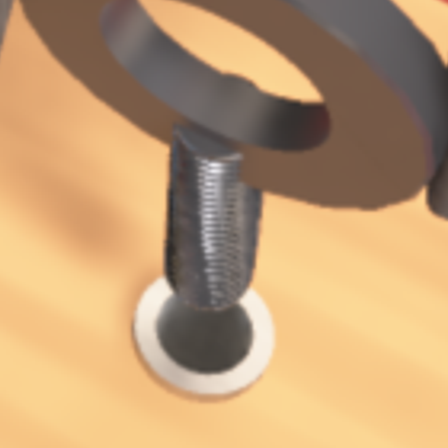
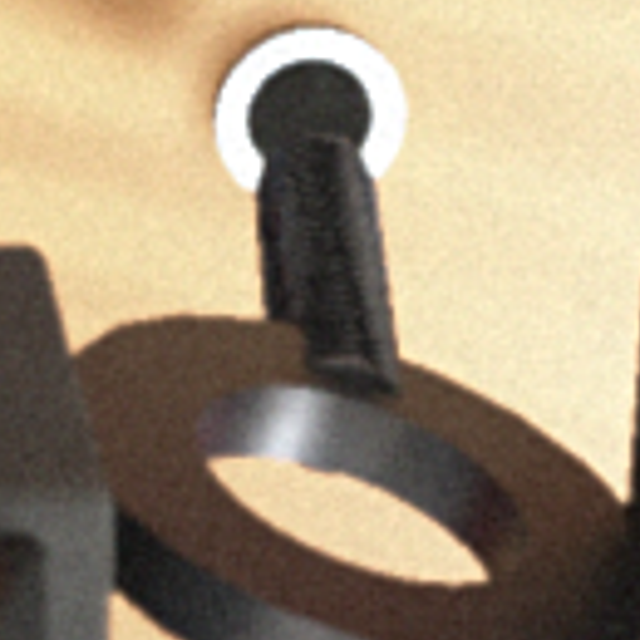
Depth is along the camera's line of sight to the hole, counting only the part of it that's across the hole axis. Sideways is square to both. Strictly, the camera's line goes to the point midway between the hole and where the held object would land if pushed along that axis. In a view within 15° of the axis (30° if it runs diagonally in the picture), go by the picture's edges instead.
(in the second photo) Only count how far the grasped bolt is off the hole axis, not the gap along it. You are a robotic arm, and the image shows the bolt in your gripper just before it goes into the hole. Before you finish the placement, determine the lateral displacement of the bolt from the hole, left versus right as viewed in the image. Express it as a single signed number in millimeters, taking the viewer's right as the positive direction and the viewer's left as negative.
-1 mm
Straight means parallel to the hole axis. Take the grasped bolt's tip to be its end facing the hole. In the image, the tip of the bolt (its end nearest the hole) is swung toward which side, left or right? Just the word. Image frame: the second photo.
right
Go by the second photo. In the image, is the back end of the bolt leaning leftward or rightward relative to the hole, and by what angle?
Leftward, 8.0°
